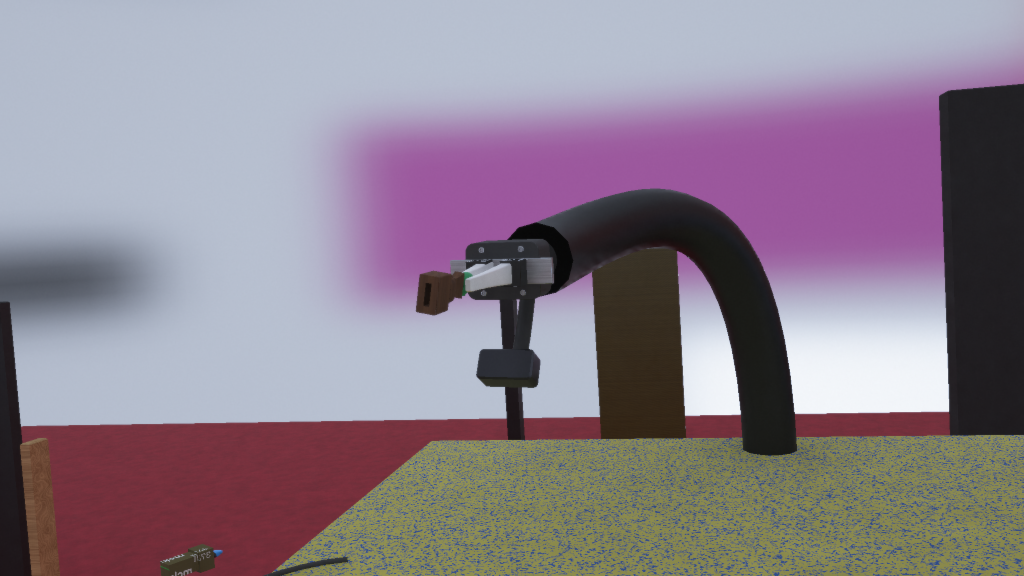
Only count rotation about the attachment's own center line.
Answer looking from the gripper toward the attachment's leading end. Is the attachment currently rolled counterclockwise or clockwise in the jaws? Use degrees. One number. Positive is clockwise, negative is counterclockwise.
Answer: -11
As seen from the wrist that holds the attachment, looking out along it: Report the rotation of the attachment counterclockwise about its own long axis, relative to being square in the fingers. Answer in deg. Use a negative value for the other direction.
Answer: 11
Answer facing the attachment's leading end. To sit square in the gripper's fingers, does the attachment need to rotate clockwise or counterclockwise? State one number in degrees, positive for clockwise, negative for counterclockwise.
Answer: -11
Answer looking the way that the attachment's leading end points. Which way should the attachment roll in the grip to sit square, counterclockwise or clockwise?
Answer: clockwise
